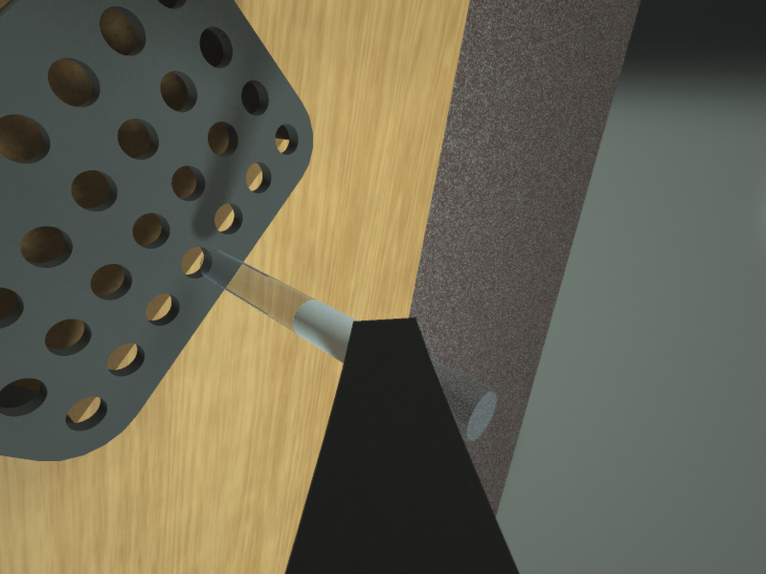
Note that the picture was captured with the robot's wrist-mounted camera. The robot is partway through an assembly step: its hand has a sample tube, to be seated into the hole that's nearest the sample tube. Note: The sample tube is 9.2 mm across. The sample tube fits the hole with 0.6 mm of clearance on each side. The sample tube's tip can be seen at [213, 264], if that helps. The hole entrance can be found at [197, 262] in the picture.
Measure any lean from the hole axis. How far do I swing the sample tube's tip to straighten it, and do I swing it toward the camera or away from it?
3.6°, toward the camera
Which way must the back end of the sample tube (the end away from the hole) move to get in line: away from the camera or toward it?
Away from the camera
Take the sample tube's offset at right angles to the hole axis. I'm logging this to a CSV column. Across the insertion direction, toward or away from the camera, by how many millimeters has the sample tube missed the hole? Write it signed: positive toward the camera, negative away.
2.2
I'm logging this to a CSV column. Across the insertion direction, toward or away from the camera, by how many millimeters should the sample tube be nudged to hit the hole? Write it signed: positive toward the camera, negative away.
-2.2
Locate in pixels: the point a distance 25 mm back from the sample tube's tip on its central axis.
[259, 290]
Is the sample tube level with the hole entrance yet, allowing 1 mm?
no
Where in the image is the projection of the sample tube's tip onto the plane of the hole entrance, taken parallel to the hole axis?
[193, 255]
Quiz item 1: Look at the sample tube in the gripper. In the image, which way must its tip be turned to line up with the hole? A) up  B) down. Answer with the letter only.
B
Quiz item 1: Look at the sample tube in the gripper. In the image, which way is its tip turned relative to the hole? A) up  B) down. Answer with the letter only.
A
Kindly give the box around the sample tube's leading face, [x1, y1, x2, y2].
[200, 250, 226, 277]
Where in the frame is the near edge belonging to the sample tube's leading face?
[201, 258]
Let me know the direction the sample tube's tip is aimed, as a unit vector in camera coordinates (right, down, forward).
[-0.73, -0.31, 0.61]
